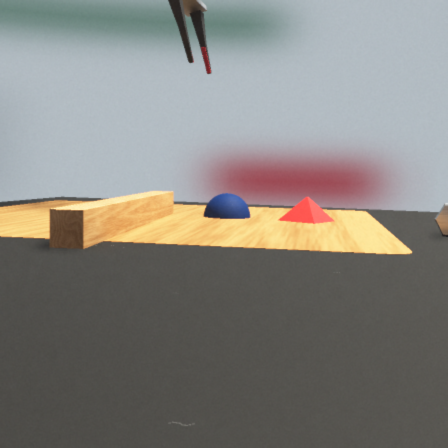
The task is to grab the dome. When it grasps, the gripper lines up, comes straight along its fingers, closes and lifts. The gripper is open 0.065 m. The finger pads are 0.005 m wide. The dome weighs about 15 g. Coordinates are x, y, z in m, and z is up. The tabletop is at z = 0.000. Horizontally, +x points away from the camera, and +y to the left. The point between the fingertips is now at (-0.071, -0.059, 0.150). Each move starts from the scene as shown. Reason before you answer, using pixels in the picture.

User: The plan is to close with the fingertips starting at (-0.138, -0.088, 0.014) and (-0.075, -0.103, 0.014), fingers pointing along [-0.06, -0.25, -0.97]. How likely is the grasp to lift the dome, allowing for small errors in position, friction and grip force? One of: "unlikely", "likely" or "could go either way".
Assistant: Open fingertips: (225, 202) and (239, 199)
Their height above the table: 0.014 m
Way in: a finger hits the dome at (221, 195).
Answer: unlikely

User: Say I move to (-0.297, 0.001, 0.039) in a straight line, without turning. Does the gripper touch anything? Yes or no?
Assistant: Path of the gripper's tip: (200, 68) to (95, 177)
Height above the table: 0.150 m to 0.039 m
Nothing is in the way.
Answer: No
